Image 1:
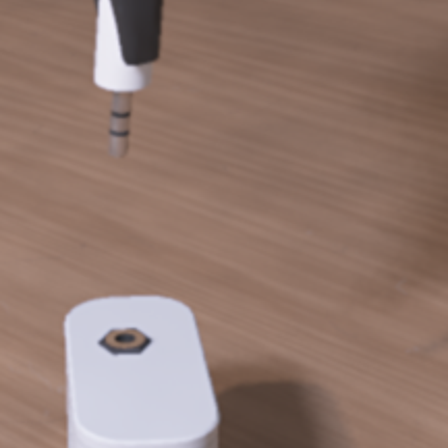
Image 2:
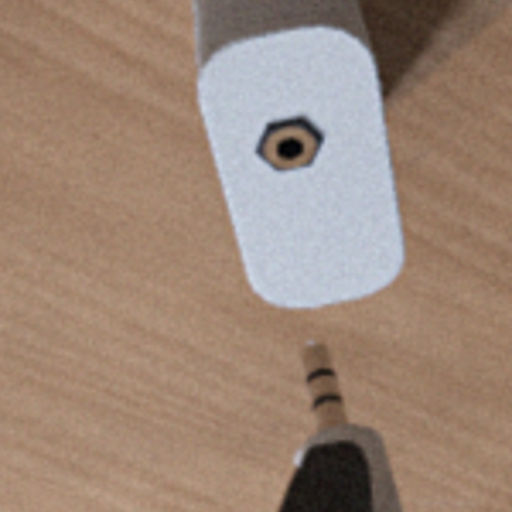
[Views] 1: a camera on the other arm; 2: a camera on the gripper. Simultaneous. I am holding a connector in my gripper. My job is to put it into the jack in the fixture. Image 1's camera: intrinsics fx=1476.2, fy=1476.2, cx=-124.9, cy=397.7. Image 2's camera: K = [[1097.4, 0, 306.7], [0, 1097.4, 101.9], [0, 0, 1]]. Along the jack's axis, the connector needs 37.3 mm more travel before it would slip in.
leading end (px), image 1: [117, 154]
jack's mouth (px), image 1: [125, 338]
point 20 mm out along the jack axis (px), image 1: [124, 243]
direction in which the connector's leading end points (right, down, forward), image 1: [0.02, 0.83, 0.55]
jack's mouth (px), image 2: [290, 148]
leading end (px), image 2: [313, 349]
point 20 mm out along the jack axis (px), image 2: [306, 244]
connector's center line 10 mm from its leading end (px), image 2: [331, 420]
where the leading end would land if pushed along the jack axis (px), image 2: [281, 150]
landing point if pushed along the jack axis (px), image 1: [118, 338]
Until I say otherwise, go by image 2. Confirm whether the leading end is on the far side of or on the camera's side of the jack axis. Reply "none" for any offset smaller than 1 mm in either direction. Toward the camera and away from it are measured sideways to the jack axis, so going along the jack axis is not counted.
none
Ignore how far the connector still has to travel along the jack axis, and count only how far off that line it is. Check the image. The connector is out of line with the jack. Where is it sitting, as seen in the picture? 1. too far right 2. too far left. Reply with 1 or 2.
2
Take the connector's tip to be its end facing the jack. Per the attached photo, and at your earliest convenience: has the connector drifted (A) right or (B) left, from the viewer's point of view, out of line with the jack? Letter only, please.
B
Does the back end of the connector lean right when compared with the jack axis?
yes
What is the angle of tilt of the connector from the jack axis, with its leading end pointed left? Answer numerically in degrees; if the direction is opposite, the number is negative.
+4
